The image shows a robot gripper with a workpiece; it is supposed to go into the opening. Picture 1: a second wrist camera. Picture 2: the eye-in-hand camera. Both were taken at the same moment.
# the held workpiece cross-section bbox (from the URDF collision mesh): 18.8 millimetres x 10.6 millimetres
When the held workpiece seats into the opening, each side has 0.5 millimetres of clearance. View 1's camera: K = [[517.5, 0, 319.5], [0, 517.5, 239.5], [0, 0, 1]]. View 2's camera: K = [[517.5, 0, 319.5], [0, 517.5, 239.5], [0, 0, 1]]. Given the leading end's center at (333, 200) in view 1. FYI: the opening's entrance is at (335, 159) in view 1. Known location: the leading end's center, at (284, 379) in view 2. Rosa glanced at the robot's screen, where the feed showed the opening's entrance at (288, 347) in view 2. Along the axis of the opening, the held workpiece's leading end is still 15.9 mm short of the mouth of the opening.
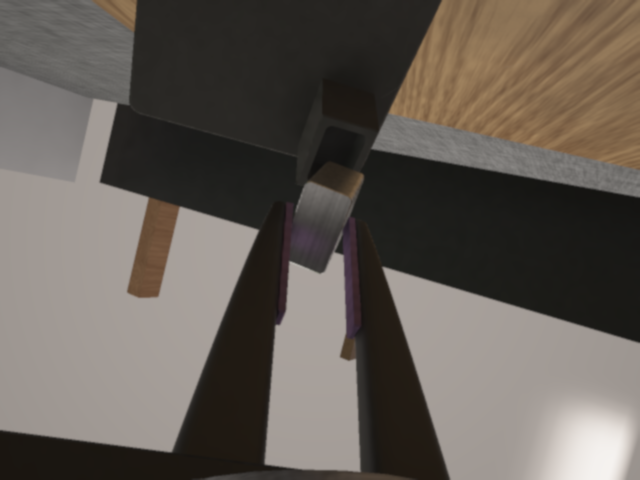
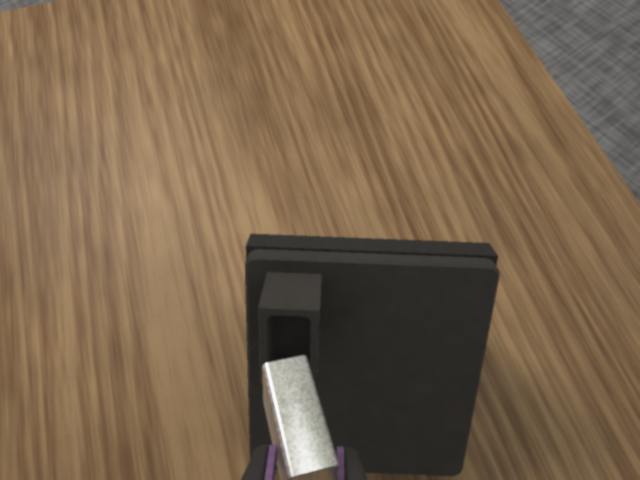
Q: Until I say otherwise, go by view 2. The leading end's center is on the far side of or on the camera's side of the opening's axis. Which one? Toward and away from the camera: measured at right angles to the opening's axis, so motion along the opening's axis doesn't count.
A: Camera's side
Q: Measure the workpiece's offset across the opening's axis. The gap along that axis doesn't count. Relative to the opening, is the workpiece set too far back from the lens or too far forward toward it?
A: Too far forward toward the lens, 2 mm.
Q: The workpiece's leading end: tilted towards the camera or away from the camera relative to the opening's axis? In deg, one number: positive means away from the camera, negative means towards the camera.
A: -21
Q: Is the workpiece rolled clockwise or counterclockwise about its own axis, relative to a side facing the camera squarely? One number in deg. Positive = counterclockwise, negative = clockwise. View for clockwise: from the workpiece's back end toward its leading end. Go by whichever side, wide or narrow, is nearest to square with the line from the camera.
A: -8
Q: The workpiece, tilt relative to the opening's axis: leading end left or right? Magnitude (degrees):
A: Left, 20 degrees
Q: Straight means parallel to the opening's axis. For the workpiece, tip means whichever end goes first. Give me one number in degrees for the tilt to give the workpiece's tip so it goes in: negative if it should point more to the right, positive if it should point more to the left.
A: -20°
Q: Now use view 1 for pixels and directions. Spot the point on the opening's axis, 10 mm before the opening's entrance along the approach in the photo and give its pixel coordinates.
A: (336, 181)
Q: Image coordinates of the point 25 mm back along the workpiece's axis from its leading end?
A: (316, 227)
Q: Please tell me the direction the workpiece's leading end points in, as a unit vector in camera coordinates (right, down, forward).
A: [0.18, -0.30, 0.94]
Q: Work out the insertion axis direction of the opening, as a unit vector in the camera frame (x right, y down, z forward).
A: [0.01, -0.70, 0.71]
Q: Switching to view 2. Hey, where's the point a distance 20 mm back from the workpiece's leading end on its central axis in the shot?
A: (304, 460)
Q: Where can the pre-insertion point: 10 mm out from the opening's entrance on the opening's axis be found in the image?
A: (285, 370)
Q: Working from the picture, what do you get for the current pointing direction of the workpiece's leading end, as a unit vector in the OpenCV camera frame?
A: [-0.27, -0.69, 0.67]
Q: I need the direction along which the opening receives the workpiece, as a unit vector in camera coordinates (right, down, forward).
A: [0.02, -0.39, 0.92]
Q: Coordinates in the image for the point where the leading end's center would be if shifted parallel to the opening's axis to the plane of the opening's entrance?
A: (289, 341)
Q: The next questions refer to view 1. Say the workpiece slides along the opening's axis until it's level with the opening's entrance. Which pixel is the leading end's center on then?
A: (333, 164)
